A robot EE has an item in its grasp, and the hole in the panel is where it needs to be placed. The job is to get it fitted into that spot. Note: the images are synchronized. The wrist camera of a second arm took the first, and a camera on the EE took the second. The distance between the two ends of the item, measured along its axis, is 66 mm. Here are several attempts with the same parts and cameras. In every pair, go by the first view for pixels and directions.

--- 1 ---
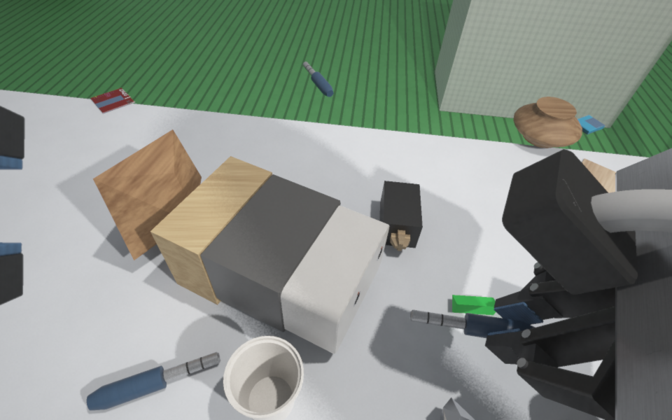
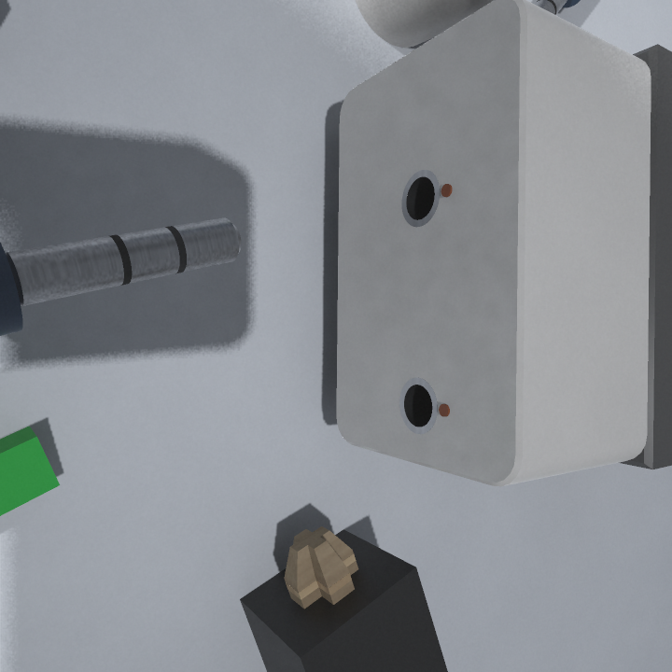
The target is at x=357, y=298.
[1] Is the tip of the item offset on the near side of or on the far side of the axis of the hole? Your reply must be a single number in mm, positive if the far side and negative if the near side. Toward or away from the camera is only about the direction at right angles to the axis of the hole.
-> 11
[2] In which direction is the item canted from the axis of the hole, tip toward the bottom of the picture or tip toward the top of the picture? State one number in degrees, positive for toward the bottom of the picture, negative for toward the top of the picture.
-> 16
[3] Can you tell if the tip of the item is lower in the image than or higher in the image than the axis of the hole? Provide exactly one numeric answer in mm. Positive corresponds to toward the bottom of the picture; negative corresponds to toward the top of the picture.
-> -4
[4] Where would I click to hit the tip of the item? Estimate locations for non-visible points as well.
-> x=410, y=315
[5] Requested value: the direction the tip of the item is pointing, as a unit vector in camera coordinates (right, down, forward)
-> [-0.98, -0.12, 0.14]
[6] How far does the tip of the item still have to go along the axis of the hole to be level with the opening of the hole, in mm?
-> 30 mm

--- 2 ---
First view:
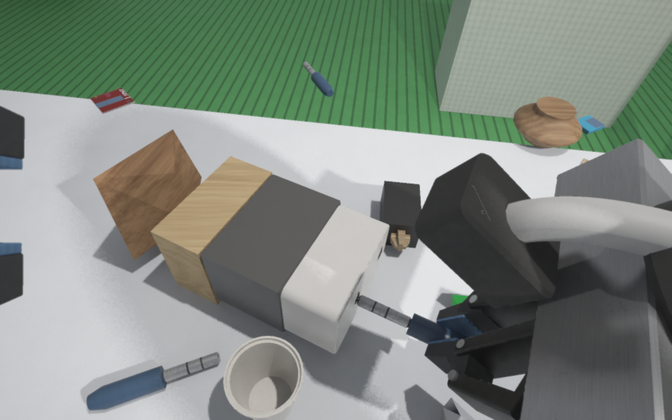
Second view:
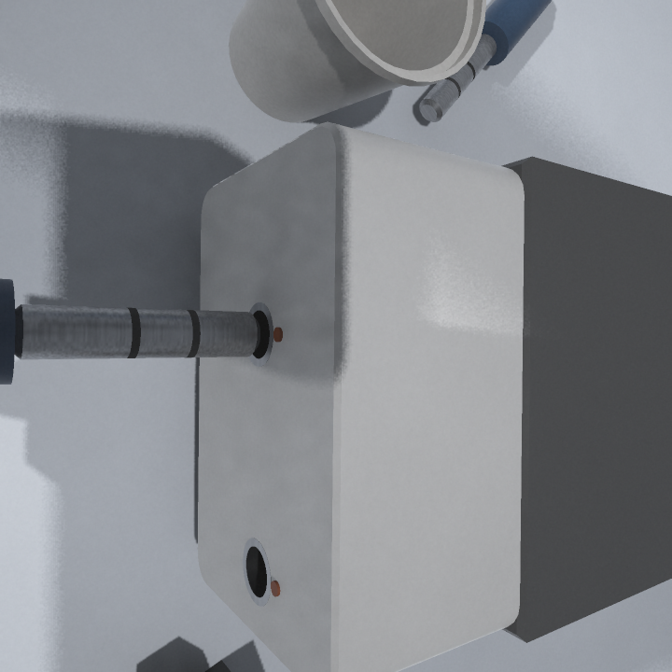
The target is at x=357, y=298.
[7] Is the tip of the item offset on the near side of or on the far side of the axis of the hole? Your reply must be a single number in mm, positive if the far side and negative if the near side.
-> 0
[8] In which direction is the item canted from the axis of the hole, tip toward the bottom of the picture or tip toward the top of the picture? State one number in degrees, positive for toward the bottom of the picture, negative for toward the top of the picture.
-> 0
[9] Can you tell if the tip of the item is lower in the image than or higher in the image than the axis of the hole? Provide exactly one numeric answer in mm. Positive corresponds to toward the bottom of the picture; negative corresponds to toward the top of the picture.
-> 0
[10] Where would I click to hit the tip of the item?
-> x=358, y=299
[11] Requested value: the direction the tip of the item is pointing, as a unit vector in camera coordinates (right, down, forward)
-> [-0.90, -0.36, 0.26]
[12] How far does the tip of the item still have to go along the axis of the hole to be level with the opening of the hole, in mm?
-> 1 mm

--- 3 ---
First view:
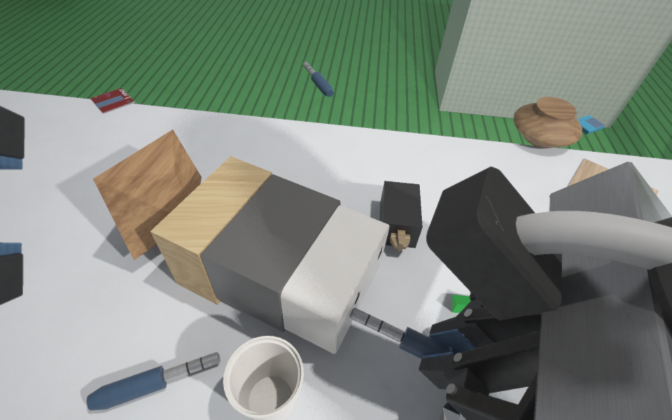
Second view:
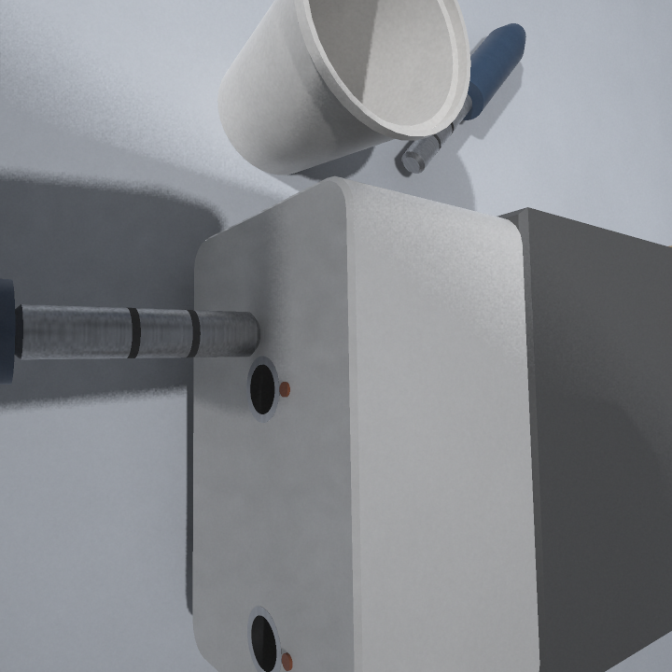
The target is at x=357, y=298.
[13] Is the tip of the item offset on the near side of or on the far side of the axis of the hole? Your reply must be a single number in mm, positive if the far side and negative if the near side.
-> -2
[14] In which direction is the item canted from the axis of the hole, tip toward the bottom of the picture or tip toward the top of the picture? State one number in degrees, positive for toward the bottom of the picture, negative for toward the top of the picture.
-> 0
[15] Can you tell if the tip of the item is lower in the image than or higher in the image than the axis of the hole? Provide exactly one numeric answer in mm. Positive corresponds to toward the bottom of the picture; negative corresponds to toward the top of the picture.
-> 8
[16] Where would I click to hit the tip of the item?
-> x=351, y=312
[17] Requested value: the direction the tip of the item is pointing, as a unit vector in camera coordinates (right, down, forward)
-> [-0.90, -0.38, 0.21]
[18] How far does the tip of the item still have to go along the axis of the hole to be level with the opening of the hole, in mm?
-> 0 mm

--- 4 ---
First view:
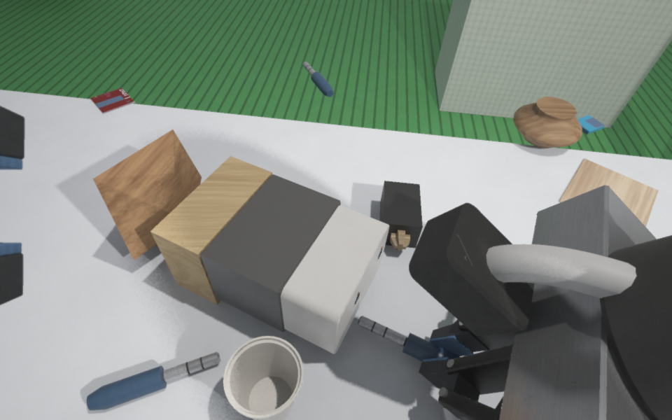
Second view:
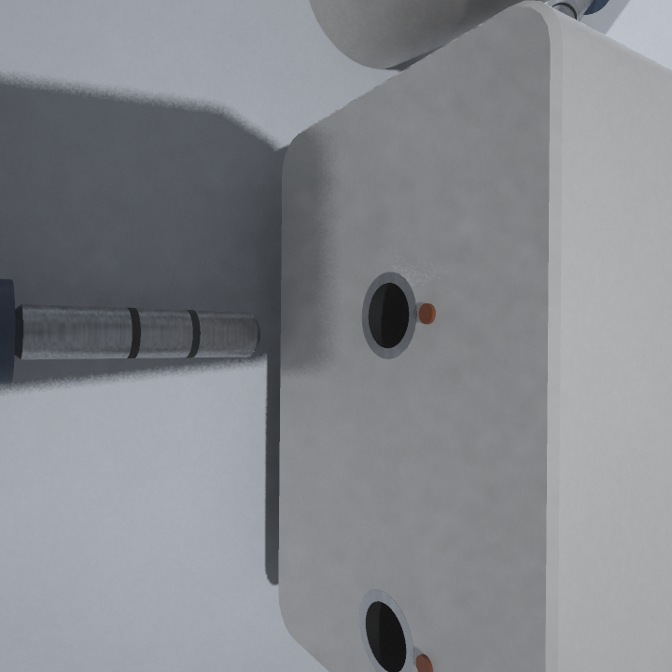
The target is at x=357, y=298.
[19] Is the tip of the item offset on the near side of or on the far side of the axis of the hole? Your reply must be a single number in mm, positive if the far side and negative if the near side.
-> 25
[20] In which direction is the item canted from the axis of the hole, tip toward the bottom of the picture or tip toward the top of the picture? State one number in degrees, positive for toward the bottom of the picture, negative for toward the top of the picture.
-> 0
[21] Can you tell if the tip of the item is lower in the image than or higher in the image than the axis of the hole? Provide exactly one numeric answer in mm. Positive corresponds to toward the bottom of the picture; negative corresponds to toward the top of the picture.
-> 10
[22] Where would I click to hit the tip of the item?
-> x=359, y=319
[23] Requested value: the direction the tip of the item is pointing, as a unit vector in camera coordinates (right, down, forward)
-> [-0.90, -0.36, 0.26]
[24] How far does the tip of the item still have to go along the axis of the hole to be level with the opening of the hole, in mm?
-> 3 mm

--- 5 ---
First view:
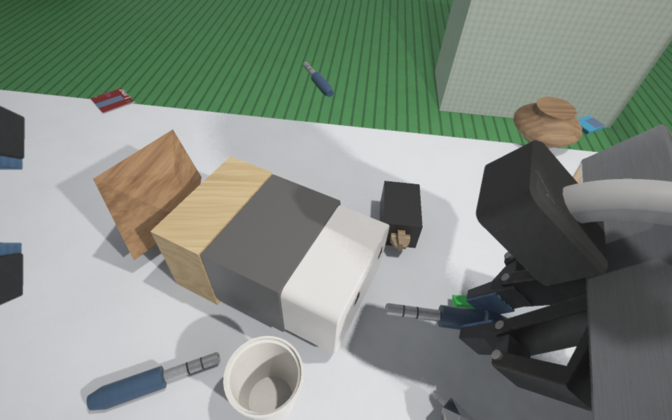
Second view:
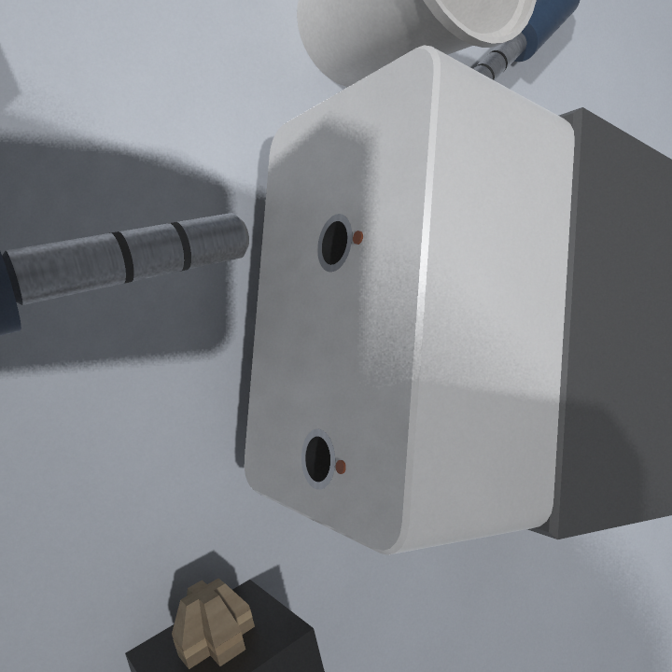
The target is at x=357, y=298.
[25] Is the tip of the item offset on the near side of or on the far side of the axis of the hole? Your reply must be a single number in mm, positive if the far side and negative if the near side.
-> 1
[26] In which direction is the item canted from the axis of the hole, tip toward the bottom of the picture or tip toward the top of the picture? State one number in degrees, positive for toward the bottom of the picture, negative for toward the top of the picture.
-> 17
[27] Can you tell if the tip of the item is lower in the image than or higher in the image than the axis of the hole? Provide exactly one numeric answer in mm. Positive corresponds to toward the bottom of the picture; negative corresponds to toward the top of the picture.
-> -2
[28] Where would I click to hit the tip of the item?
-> x=385, y=308
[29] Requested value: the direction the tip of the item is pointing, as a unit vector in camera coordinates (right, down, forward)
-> [-0.99, -0.13, 0.01]
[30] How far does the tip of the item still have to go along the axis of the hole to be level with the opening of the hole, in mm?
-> 16 mm

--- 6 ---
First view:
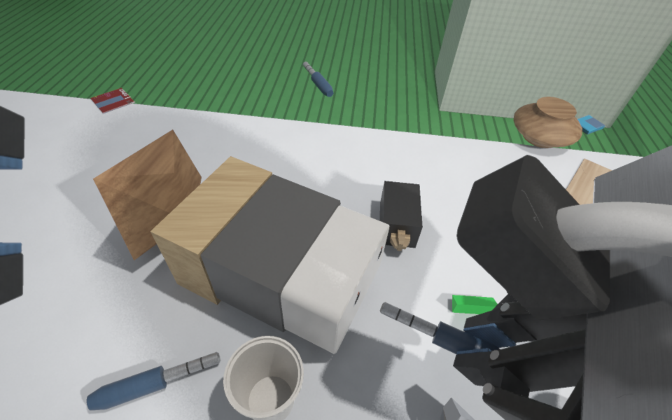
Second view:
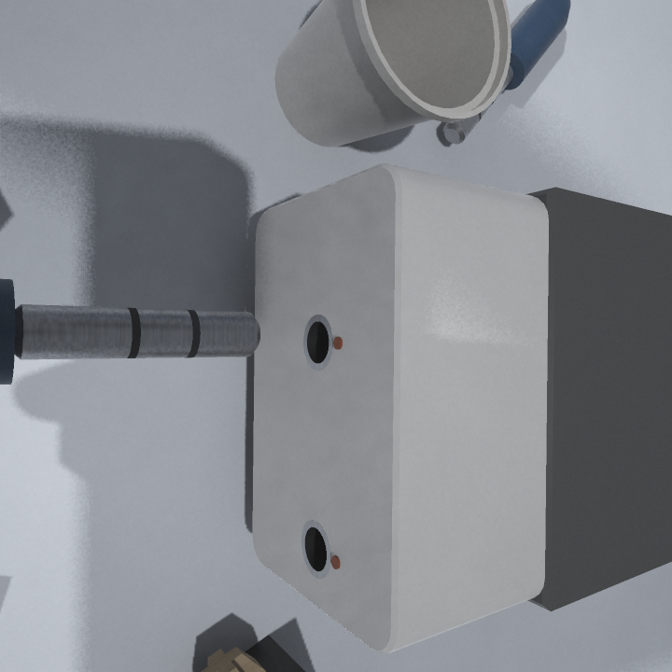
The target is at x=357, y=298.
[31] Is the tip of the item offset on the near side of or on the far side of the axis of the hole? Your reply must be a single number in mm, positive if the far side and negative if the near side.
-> -5
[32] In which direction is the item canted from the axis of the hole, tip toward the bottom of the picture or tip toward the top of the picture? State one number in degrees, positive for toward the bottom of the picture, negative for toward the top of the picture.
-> 0
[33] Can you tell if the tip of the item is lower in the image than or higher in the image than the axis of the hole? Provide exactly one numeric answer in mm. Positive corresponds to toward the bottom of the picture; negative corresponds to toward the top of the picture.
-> -2
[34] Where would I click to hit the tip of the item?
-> x=381, y=306
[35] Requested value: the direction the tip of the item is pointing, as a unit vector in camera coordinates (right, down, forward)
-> [-0.90, -0.36, 0.26]
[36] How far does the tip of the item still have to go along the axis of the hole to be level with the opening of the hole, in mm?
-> 14 mm
